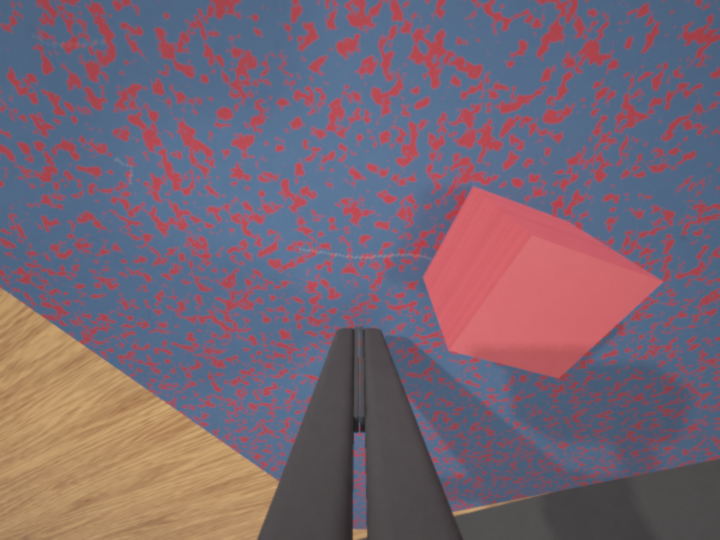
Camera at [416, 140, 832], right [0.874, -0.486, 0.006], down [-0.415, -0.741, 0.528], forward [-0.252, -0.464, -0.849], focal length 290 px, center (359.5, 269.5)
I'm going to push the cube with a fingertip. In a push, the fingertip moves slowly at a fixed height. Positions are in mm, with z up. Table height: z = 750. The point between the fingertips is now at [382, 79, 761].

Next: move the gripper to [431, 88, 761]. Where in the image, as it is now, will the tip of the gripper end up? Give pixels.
[495, 251]

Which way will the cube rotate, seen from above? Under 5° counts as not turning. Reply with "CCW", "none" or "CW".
CW

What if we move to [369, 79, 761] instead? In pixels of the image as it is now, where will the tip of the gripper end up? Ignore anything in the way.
[325, 348]

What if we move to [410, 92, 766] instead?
[423, 283]

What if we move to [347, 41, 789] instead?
[321, 502]

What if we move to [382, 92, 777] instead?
[335, 345]
